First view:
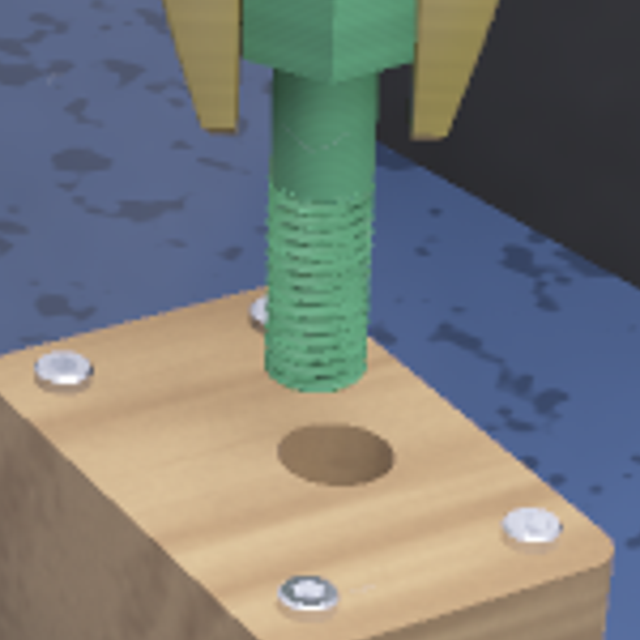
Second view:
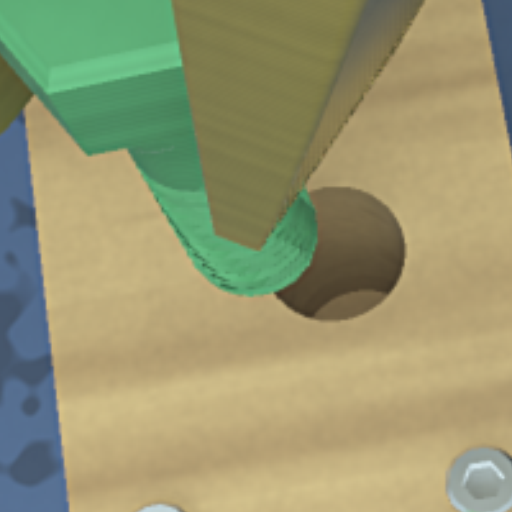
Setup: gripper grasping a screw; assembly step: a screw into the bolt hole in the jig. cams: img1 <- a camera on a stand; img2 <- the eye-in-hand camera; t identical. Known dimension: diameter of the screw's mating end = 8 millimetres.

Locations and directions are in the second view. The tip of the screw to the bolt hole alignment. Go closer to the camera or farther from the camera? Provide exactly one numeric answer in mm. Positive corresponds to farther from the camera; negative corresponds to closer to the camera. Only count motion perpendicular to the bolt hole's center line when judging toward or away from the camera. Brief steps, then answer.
The second view: lower end at (254, 236), bolt hole at (333, 253)
The first view: lower end at (315, 368), bolt hole at (335, 454)
Let g be the gap along the axis, d the offset away from the second view's camera, and s the offset to the right in the second view
s ≈ -4.2 mm
In the second view it looks 2.3 mm out along the axis: 0.37 g + 0.93 d + 0.04 s = 2.3
In the first view it looks 6.4 mm out along the axis: 0.85 g + 0.37 d + 0.37 s = 6.4
Solving: g = 9.9 mm, d = -1.3 mm
Answer: 1.3
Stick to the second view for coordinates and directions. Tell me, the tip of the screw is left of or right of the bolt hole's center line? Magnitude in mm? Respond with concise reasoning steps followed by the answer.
Lower end at (254, 236), bolt hole at (333, 253)
Gap along the axis ≈ 10.0 mm
Pushed straight in, it lands at (277, 293)
Its miss has a component of 66.7 px left
Scale that way ≈ 15.71 px/mm
Offset = 66.7 / 15.71 = 4.2 mm
Answer: Left, 4.2 mm
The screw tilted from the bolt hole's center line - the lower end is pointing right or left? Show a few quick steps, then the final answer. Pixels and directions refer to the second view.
Lower end at (254, 236)
30 mm back along its center line: (137, 6)
If it were straight, that would be at (160, 3)
The difference has a component of 23.0 px left
At about 21.42 px/mm, that's 23.0 / 21.42 = 1.1 mm
Its upper end leans asin(1.1 / 30) = 2° that way, so its lower end points right
Answer: Right
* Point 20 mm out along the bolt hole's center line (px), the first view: (352, 229)
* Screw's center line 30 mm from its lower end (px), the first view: (327, 15)
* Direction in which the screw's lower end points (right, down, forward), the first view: [-0.03, 0.85, 0.52]
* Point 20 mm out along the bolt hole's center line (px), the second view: (293, 124)
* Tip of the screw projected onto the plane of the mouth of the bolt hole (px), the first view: (306, 479)
